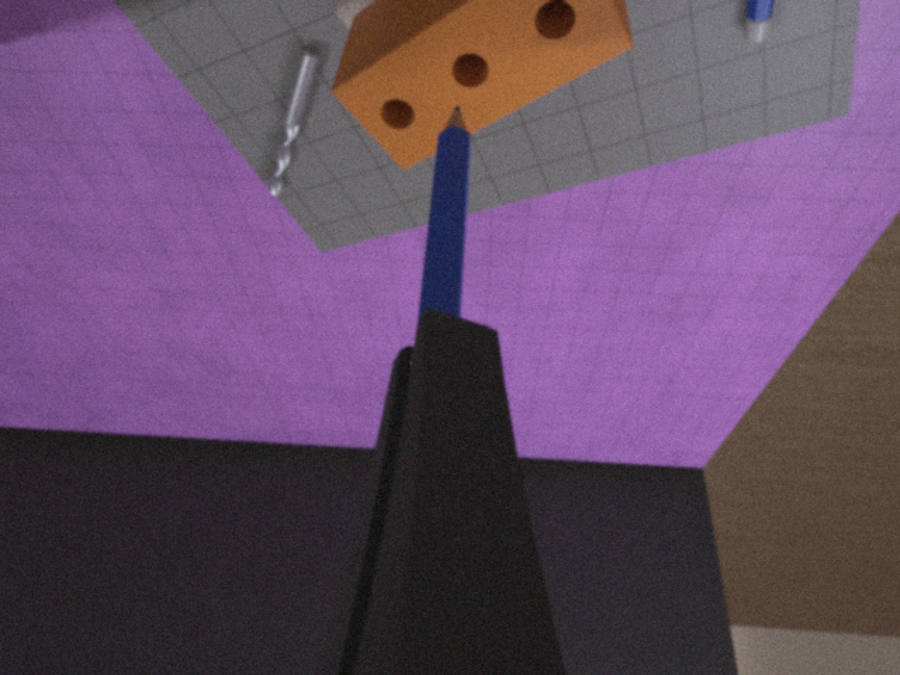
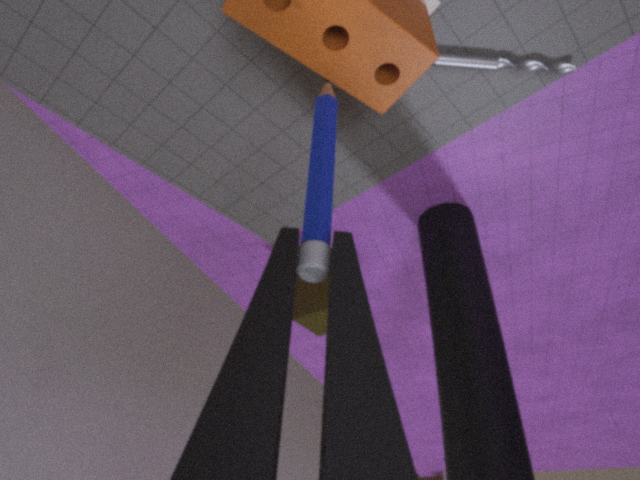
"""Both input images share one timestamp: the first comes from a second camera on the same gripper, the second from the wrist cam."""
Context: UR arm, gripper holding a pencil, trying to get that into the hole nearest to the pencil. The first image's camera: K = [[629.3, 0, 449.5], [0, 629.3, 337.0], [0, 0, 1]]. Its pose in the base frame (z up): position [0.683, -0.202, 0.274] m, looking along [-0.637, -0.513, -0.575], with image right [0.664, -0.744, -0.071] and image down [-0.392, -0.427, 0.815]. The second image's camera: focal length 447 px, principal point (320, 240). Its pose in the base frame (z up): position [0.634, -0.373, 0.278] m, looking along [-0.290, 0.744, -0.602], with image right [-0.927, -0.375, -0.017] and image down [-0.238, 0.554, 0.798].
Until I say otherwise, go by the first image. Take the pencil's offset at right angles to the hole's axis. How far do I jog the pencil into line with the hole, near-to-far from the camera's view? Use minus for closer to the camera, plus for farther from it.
+4.2 mm

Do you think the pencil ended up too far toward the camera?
Yes

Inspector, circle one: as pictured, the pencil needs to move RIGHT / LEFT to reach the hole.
Right

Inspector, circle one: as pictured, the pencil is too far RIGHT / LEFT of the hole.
Left

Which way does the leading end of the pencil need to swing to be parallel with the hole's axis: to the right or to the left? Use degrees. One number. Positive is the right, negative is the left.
1

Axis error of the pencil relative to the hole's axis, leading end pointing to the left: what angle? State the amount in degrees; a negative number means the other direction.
1

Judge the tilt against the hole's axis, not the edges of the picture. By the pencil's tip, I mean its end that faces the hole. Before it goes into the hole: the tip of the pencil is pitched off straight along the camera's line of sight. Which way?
Away from the lens

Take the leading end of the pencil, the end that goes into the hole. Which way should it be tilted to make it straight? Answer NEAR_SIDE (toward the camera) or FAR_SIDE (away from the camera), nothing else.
NEAR_SIDE
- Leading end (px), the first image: (457, 106)
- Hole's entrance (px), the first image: (470, 70)
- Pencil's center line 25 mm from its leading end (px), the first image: (453, 159)
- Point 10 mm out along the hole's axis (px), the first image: (468, 88)
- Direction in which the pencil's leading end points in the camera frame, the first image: [0.05, -0.80, 0.60]
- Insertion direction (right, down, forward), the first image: [0.07, -0.81, 0.58]
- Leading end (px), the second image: (328, 80)
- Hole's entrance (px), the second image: (335, 38)
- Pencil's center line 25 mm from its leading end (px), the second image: (325, 117)
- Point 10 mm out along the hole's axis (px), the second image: (335, 50)
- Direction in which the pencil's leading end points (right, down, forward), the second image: [0.05, -0.80, 0.60]
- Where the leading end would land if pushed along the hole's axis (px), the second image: (328, 46)
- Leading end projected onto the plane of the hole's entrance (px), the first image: (462, 57)

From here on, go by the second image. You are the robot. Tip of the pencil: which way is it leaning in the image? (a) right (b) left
a

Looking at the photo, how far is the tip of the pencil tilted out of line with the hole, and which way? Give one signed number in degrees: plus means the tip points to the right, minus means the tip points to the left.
2°
